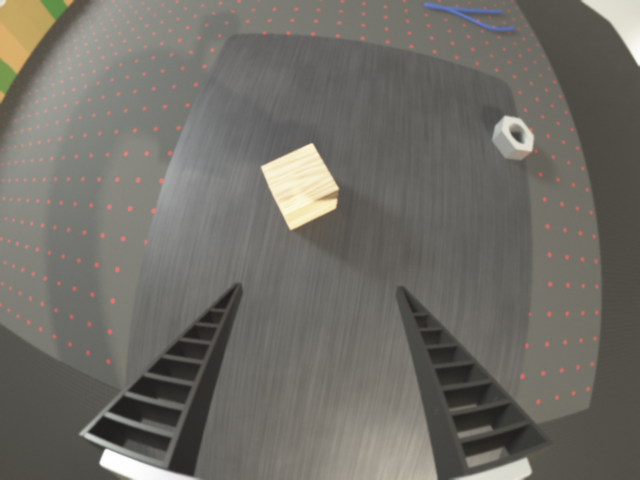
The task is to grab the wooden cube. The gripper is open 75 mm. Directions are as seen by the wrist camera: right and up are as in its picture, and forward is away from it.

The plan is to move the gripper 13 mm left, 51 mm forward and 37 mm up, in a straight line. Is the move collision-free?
Yes

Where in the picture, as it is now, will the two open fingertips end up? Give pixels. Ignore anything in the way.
[243, 218] and [356, 220]

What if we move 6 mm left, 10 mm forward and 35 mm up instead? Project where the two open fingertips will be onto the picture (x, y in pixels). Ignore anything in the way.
[235, 216] and [380, 219]

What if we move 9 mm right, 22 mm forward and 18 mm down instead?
[269, 313] and [400, 314]
